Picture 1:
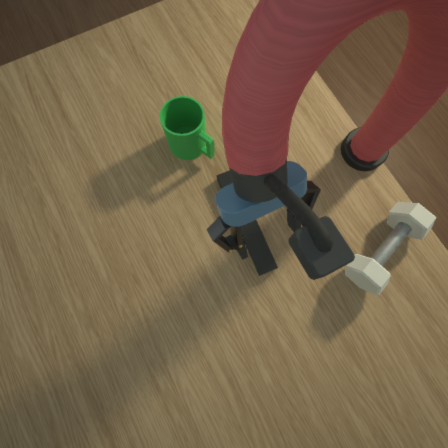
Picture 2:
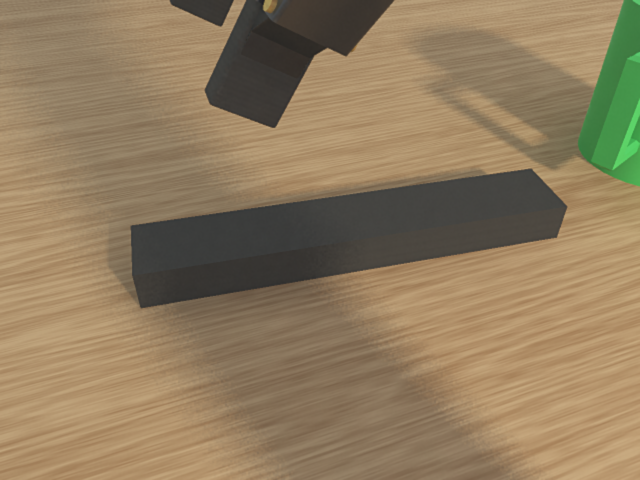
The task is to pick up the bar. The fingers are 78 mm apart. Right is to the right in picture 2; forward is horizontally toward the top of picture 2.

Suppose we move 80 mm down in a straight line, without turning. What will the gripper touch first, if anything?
Nothing
